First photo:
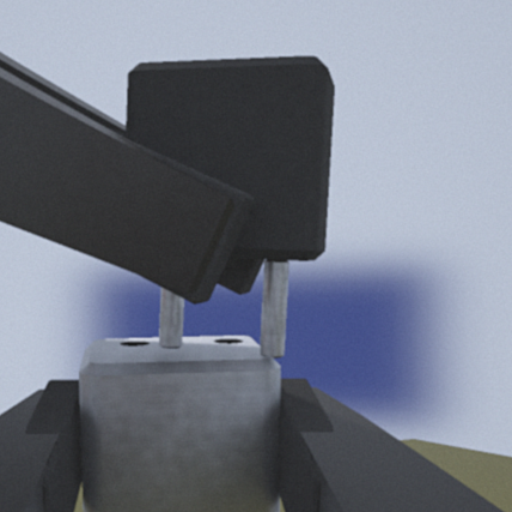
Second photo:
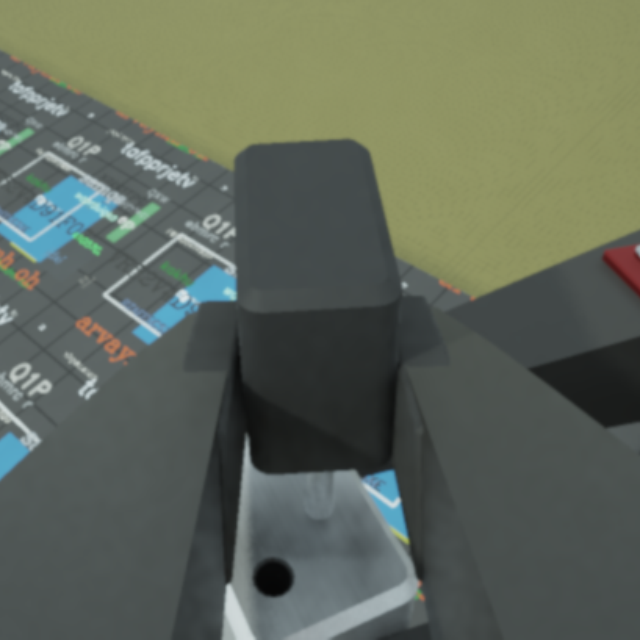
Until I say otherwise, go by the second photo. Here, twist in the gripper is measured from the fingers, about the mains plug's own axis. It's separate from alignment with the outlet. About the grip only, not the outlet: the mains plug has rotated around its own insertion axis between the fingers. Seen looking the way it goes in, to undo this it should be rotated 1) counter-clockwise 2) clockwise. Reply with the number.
2

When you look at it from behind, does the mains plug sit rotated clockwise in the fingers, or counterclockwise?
counterclockwise

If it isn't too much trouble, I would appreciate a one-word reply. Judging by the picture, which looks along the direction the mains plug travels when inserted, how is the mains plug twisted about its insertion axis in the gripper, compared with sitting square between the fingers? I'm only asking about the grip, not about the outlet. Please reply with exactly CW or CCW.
CCW

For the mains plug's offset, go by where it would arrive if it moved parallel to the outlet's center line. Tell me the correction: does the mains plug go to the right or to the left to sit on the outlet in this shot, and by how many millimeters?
To the left, 10 millimeters

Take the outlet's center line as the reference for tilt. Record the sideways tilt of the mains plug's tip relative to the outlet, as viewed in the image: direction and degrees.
Right, 3°

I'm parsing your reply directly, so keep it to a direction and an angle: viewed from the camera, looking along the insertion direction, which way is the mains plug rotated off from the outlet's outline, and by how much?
clockwise 22°

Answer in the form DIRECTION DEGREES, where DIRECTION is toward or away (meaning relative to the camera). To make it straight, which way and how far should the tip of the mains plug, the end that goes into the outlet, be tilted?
away 2

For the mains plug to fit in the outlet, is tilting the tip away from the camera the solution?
Yes

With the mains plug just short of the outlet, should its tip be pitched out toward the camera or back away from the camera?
Back away from the camera

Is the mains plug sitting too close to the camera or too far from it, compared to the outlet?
Too far

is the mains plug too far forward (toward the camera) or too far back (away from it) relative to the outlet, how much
too far back, 12 mm

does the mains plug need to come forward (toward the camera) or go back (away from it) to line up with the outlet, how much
forward, 12 mm
